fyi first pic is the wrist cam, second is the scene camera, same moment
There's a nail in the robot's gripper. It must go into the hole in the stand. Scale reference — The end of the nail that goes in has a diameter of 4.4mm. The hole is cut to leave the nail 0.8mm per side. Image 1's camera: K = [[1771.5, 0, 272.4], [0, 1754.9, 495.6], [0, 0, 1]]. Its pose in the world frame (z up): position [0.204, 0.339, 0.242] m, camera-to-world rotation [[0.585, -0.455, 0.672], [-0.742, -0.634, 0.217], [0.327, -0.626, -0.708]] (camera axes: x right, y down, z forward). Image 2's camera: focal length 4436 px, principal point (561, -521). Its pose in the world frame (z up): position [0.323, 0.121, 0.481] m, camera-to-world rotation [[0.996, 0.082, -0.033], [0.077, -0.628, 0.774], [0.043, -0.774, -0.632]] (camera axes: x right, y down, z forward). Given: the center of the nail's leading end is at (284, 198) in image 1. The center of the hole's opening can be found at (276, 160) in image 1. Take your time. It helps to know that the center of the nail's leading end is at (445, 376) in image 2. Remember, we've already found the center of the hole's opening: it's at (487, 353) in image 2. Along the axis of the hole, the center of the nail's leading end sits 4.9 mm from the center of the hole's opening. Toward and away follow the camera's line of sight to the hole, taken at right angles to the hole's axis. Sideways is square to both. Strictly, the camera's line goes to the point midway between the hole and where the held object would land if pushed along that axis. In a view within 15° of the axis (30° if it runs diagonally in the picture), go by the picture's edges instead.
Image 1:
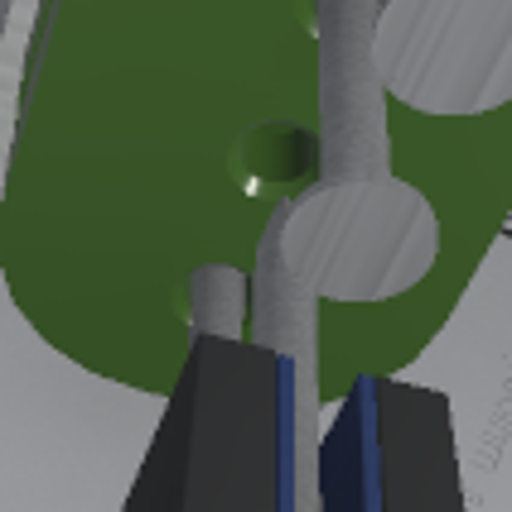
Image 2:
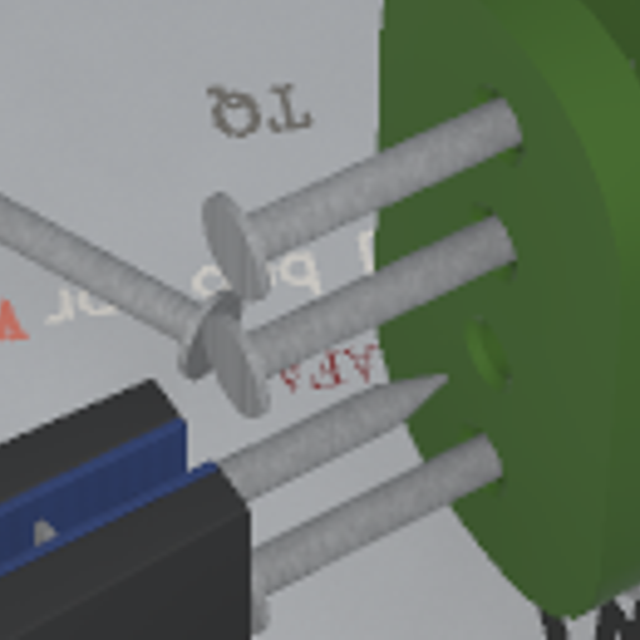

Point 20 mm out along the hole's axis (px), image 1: (277, 335)
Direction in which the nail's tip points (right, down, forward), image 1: [0.00, -0.75, 0.66]
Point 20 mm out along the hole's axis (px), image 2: (301, 445)
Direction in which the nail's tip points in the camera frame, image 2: [0.83, -0.32, 0.45]
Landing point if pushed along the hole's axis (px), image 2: (490, 354)
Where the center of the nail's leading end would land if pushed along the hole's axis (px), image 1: (284, 159)

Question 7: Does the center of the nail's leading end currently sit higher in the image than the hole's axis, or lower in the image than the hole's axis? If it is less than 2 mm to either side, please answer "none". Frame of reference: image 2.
none

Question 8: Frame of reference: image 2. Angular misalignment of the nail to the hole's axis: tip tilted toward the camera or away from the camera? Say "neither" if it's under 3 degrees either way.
neither
